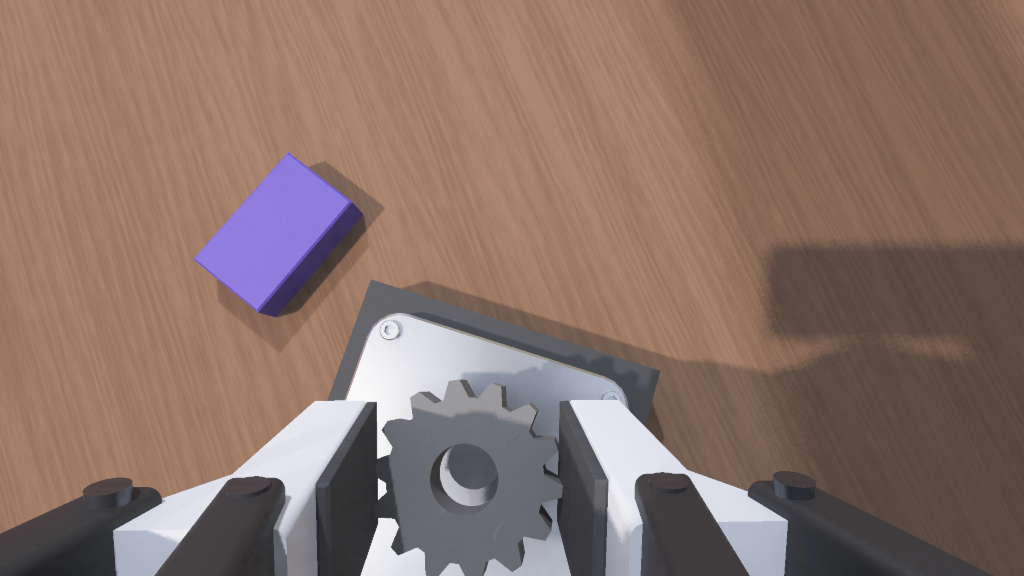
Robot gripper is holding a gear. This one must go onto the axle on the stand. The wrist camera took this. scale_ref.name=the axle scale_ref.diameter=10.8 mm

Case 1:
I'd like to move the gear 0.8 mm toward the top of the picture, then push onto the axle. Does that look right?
Not yet. Tilt the gear's tail end 5° to the right, pivoting on its leading end. Then make that move, and push it straight on.
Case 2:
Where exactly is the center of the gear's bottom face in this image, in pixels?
[471, 472]
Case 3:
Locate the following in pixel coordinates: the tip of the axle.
[474, 462]
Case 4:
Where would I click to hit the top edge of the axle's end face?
[474, 435]
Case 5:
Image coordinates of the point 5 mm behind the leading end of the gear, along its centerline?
[467, 476]
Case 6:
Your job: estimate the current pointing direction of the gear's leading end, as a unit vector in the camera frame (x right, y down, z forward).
[0.10, 0.16, 0.98]
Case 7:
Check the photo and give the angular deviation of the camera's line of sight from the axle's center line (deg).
8
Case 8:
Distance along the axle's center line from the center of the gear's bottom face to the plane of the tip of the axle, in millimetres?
Hard to tell when looking along the axis: probably 1 to 15 mm. A look from the side would help.
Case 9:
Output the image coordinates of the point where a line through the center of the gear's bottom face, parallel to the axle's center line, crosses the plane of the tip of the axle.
[474, 466]
